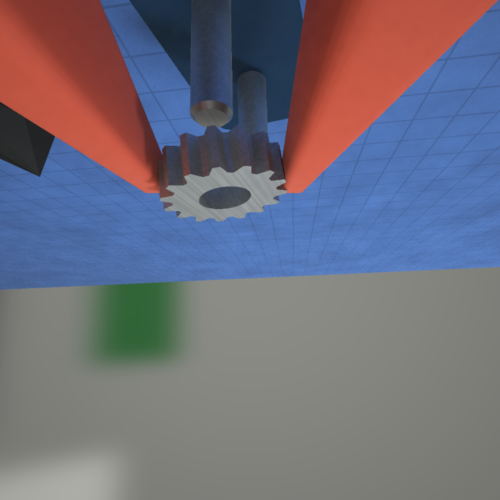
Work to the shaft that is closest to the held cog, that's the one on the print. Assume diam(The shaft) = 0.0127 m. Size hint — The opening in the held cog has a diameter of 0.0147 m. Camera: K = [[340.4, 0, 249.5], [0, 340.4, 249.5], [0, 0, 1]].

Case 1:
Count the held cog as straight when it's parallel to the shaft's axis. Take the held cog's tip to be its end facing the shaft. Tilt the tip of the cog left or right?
Right

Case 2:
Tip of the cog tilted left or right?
Left

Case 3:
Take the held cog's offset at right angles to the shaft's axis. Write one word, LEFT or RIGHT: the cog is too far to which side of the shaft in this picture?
RIGHT

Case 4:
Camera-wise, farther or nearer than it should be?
Farther

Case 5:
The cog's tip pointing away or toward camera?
away

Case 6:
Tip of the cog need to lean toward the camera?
Yes
